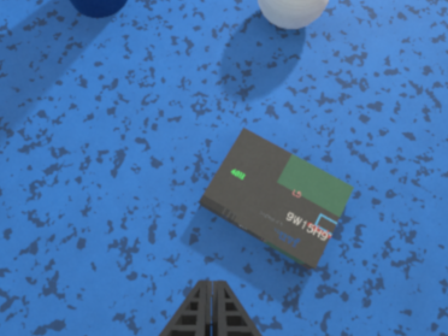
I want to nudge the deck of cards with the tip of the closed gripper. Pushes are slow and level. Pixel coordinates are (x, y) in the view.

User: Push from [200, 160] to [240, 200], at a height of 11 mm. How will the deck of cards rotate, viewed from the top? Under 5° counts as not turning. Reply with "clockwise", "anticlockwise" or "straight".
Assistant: anticlockwise
